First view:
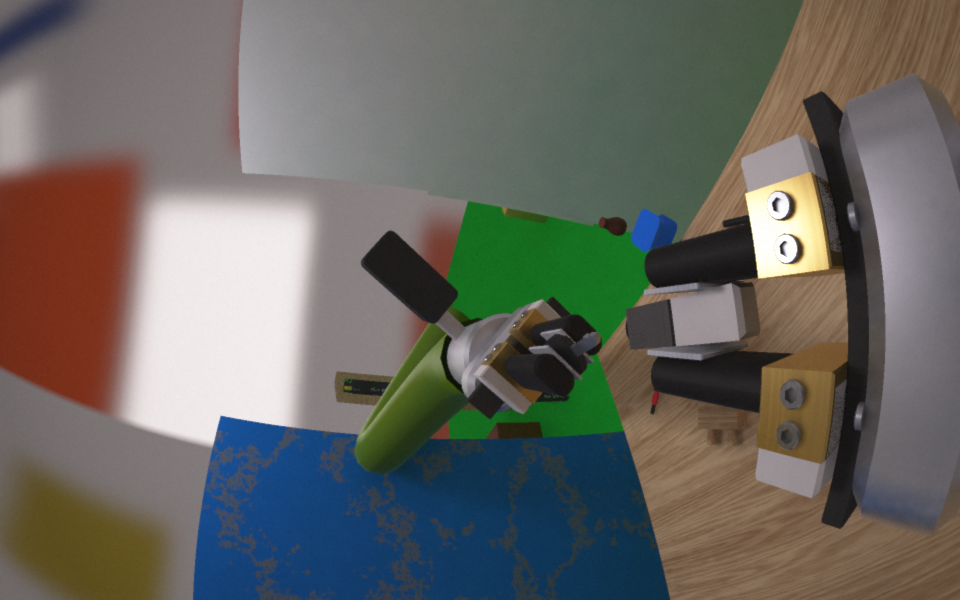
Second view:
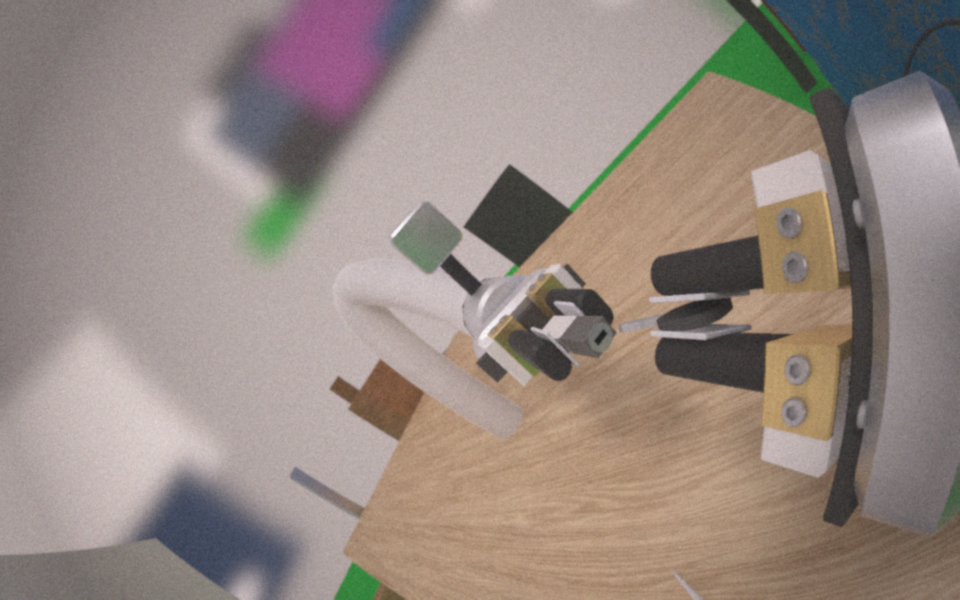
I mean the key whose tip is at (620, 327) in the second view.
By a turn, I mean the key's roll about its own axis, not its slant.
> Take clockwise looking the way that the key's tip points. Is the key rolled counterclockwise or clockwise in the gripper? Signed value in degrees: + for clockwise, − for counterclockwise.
-14
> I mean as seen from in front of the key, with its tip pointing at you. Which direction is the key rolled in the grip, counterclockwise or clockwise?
clockwise
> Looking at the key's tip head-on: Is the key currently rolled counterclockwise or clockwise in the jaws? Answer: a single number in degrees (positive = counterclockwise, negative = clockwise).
-14
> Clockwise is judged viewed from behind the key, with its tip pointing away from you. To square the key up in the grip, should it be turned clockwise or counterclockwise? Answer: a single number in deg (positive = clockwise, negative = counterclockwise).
14
